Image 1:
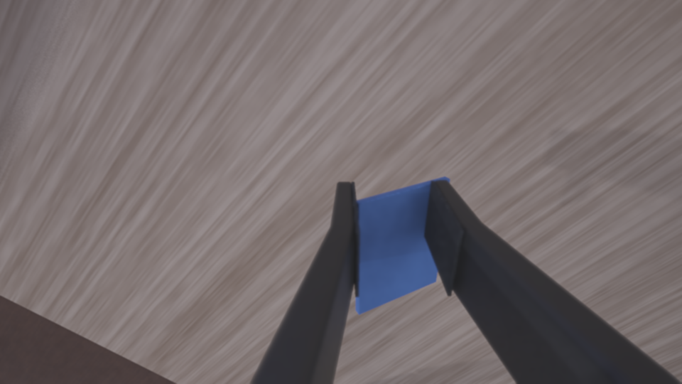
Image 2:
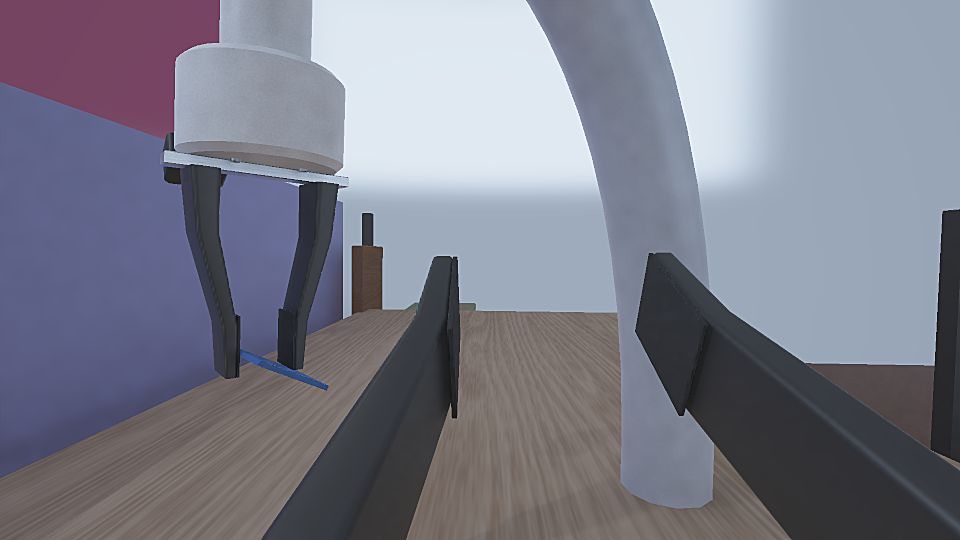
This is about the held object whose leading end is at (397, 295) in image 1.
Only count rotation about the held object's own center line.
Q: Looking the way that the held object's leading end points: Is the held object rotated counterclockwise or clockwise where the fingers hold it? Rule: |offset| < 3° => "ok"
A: counterclockwise
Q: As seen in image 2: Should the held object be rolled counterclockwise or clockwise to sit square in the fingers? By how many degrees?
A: counterclockwise, 27°
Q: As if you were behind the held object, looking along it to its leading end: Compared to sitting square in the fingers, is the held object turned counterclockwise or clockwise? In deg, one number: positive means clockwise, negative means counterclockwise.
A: -27
